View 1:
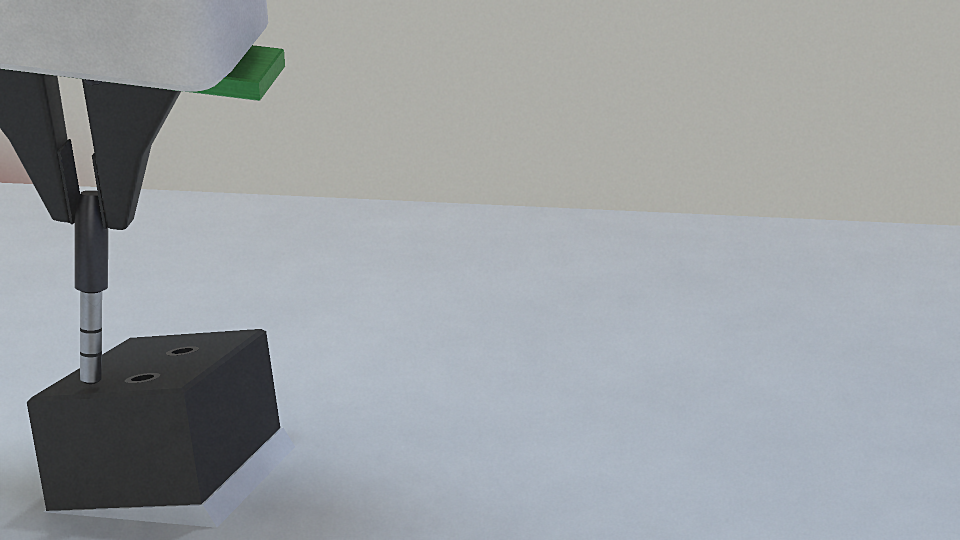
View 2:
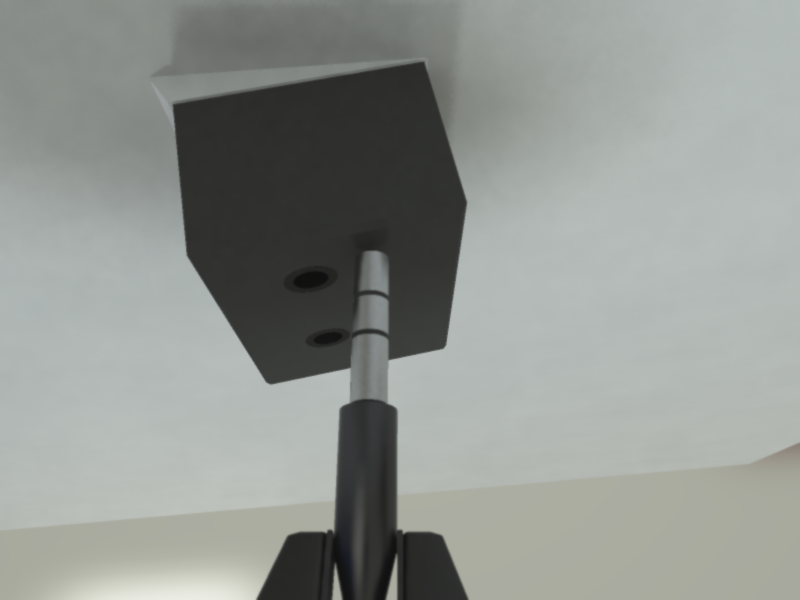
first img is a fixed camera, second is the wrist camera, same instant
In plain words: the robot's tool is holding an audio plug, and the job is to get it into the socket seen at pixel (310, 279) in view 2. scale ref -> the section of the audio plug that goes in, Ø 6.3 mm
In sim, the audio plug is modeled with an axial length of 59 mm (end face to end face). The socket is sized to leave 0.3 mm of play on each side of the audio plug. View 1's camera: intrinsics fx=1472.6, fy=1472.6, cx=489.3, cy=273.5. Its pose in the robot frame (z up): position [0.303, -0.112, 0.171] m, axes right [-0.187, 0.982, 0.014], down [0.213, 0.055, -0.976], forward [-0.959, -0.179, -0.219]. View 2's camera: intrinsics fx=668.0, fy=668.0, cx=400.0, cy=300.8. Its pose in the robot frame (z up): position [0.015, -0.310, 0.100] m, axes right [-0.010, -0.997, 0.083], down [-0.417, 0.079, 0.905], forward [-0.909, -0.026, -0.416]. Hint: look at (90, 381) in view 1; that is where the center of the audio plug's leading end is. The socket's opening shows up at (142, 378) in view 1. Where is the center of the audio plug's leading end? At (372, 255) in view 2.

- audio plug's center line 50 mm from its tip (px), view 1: (91, 221)
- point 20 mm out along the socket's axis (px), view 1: (132, 314)
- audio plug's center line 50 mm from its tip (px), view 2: (365, 539)
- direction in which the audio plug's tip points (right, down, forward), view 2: [0.00, -0.88, 0.47]
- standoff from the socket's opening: 2 mm
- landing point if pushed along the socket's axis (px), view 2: (369, 244)
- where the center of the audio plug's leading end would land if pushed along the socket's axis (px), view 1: (92, 388)
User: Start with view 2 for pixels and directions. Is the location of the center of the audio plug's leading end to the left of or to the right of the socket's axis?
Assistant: right
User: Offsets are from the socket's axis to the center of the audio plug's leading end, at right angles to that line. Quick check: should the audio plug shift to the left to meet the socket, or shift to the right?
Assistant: It should shift to the left.
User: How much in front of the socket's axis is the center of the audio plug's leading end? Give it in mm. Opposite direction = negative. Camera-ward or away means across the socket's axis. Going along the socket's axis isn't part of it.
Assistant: 9
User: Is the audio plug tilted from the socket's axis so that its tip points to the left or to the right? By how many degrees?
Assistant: right, 12.1°
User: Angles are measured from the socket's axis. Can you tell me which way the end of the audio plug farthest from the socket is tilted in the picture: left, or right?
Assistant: Left
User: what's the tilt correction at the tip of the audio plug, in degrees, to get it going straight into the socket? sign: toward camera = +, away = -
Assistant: +3.6°
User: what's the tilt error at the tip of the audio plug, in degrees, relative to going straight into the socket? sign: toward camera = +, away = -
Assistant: -3.6°
